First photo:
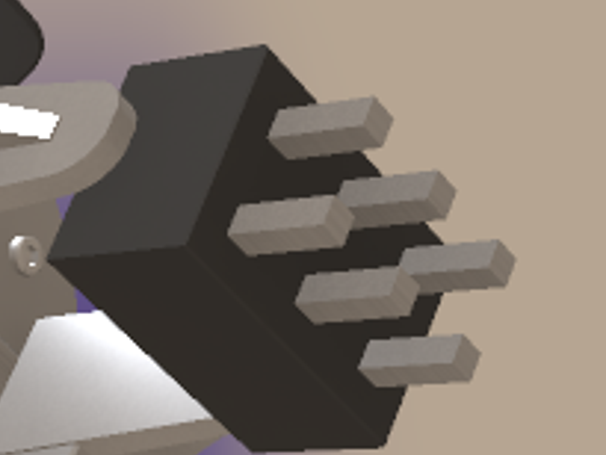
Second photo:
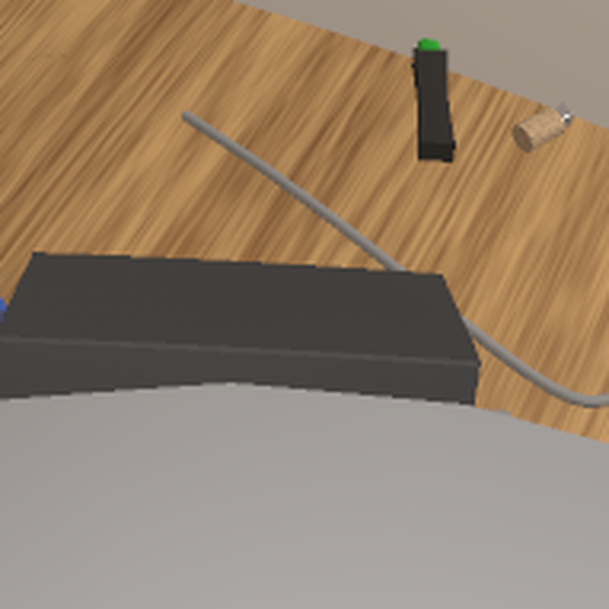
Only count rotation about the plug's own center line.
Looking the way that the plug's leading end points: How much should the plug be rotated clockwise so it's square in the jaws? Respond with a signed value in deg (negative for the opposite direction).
-3

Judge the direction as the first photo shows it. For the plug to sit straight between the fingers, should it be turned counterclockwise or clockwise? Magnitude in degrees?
Clockwise, 3 deg

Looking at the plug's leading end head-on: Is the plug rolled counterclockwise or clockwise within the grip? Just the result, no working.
Counterclockwise

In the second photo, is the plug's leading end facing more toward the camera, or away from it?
Away

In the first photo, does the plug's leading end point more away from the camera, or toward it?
Toward
